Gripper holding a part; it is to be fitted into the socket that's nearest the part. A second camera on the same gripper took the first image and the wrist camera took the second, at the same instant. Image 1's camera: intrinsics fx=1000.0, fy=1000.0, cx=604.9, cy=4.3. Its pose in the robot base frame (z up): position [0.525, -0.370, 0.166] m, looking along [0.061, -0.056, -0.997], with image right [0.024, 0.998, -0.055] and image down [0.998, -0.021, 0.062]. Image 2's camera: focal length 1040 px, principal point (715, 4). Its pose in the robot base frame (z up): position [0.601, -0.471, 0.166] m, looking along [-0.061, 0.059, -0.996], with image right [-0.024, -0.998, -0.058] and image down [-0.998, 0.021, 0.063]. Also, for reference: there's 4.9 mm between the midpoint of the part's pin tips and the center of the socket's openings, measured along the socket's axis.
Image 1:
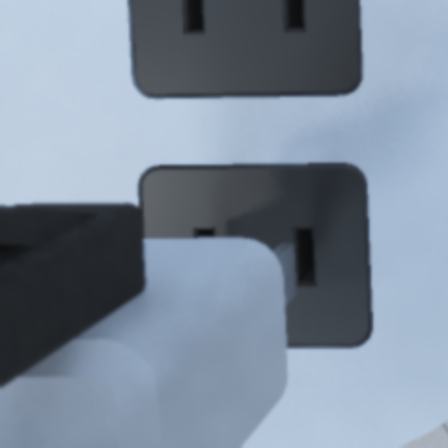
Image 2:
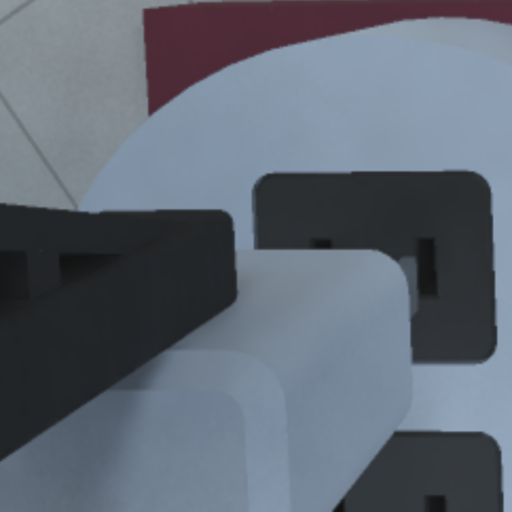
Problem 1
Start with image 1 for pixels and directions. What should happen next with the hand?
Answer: It's lined up and straight, so guide it straight in.
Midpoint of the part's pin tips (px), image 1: (238, 268)
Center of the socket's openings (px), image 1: (255, 256)
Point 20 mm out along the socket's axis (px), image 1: (178, 316)
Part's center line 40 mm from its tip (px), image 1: (30, 433)
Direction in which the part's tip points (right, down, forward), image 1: [0.05, -0.07, 1.00]
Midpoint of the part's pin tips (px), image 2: (358, 282)
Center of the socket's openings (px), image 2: (374, 268)
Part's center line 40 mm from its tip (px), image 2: (151, 449)
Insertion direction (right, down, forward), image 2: [0.06, -0.06, 1.00]
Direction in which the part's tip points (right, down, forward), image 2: [0.06, -0.06, 1.00]
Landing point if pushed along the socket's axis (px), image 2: (374, 269)
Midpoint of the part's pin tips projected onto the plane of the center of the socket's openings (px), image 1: (254, 255)
